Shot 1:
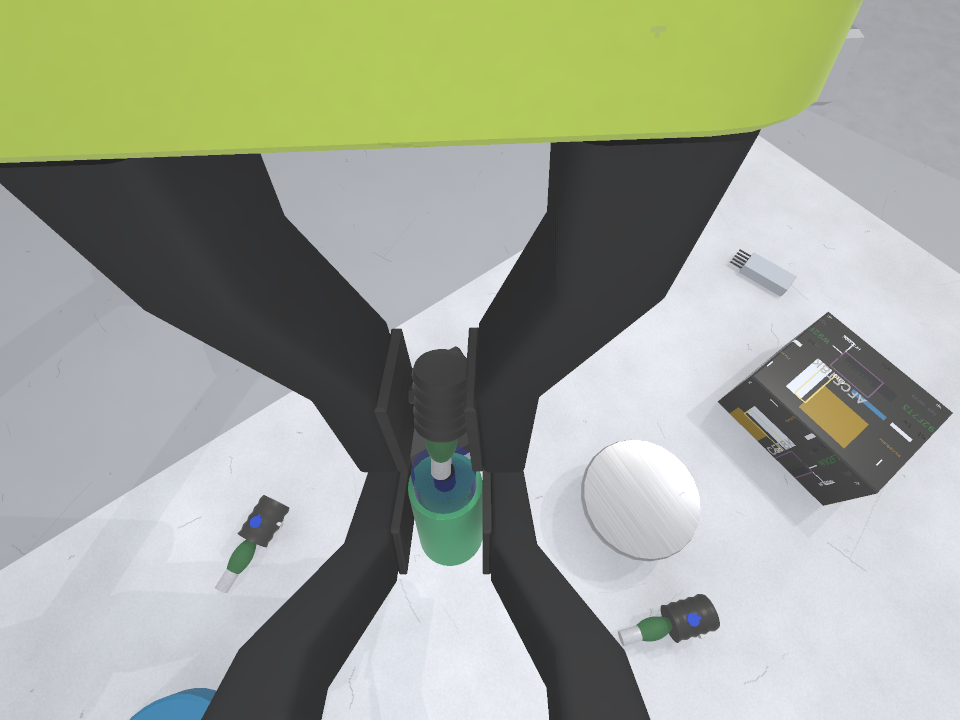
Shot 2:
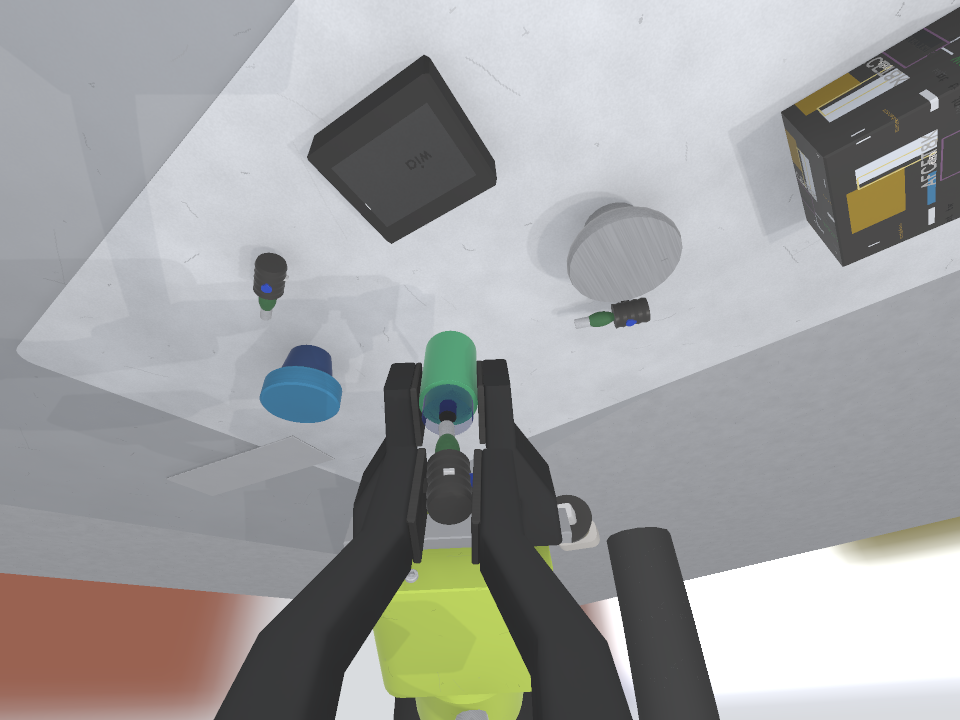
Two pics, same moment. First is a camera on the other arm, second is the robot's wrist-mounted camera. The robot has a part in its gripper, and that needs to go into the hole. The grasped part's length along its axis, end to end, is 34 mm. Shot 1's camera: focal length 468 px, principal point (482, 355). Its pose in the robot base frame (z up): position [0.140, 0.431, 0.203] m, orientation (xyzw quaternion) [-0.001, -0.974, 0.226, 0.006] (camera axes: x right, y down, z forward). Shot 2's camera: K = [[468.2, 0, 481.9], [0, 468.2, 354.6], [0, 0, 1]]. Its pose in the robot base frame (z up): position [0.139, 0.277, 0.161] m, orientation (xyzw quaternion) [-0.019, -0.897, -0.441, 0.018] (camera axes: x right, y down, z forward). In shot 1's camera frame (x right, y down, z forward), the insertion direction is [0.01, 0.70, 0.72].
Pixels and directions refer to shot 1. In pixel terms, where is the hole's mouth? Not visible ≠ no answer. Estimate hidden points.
(443, 470)
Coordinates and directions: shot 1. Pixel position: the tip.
(440, 472)
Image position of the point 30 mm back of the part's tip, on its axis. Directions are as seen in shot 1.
(442, 382)
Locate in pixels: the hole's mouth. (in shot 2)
(447, 417)
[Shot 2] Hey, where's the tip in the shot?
(446, 426)
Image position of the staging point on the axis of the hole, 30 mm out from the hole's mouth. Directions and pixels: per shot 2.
(443, 494)
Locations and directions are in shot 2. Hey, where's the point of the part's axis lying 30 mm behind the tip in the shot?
(449, 496)
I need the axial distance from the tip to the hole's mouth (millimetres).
2.3 mm
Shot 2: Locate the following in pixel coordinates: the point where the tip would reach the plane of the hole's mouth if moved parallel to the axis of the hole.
(446, 421)
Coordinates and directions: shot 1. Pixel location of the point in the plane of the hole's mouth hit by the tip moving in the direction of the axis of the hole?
(441, 476)
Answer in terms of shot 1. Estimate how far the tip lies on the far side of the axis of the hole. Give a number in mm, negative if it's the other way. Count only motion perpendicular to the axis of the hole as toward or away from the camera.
-1.6
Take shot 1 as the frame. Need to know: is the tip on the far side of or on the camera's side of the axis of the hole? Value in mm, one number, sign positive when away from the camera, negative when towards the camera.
-1.6
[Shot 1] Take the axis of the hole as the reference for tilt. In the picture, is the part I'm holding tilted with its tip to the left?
Yes
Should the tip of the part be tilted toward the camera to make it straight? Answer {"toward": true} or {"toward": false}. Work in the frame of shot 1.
{"toward": false}
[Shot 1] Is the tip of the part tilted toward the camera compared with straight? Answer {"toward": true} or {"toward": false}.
{"toward": true}
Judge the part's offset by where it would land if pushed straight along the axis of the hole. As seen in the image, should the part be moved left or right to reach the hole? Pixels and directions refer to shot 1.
Right
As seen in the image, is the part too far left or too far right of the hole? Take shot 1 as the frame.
Too far left
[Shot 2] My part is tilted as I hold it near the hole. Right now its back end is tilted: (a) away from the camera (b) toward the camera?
b
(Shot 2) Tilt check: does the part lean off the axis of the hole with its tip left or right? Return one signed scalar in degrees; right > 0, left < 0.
-4
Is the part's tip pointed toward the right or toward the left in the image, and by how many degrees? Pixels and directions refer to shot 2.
Toward the left, 4°
